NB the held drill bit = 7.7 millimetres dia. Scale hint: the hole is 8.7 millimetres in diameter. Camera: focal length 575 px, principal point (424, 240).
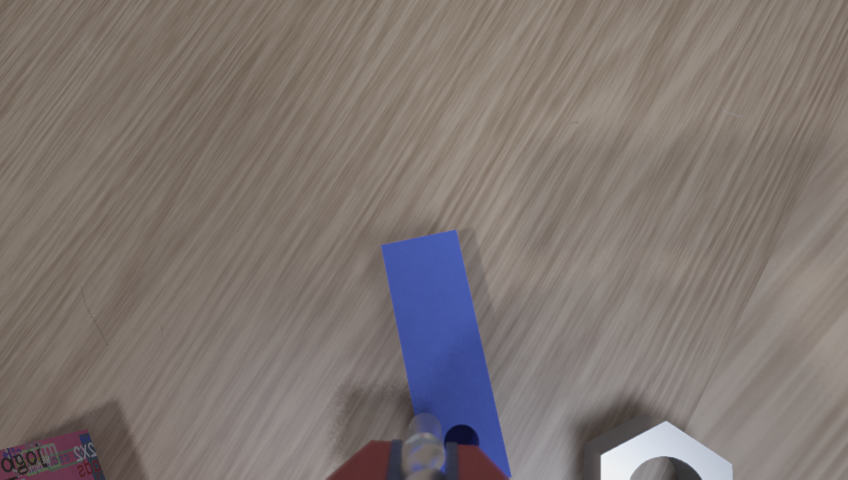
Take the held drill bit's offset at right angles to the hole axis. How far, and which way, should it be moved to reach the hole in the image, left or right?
9 mm right
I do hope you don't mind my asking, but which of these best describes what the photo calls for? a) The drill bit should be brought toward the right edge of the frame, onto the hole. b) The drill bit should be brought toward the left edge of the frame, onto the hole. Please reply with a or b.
a
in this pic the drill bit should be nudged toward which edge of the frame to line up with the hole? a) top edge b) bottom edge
b
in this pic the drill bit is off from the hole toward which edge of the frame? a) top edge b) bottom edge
a
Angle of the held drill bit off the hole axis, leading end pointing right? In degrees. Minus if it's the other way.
0
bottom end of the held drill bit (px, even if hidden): (424, 428)
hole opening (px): (461, 442)
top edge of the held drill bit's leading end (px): (424, 415)
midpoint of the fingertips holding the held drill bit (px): (422, 476)
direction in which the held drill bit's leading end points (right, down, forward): [0.01, 0.18, 0.98]
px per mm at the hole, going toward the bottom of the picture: 4.3
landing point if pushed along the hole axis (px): (425, 427)
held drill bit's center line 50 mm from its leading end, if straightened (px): (422, 473)
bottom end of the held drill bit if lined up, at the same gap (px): (462, 444)
